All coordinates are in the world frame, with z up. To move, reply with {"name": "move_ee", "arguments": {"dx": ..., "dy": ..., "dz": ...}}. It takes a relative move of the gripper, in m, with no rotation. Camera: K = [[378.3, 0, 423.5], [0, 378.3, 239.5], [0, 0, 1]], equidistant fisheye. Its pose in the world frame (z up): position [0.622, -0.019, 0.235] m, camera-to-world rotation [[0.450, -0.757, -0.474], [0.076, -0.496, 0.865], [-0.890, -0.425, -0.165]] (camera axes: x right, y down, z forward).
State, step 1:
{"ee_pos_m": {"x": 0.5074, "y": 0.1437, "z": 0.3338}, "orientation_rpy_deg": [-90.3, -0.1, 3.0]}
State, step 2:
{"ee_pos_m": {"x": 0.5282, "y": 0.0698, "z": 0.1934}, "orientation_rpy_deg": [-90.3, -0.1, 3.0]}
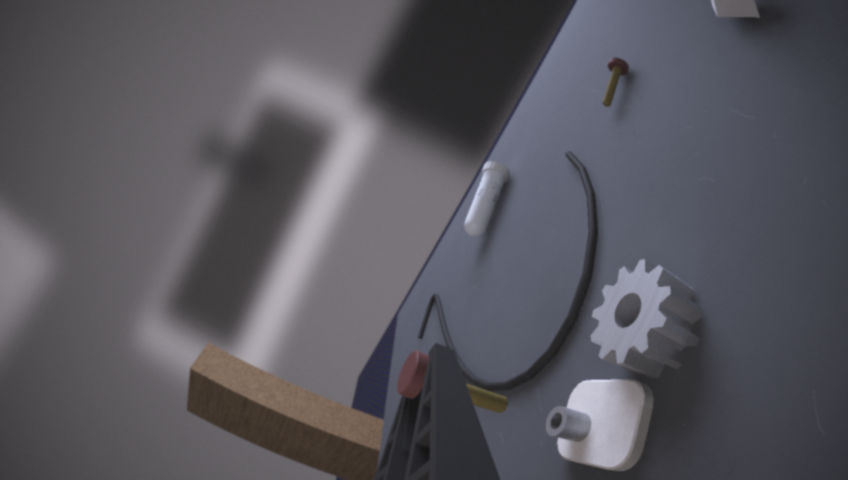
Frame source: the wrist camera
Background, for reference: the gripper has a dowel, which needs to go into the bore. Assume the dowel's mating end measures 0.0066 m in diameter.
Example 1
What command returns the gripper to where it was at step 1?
{"name": "move_ee", "arguments": {"dx": -0.0208, "dy": 0.0739, "dz": 0.1404}}
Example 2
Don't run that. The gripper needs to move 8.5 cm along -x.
{"name": "move_ee", "arguments": {"dx": -0.0850, "dy": 0.0000, "dz": 0.0000}}
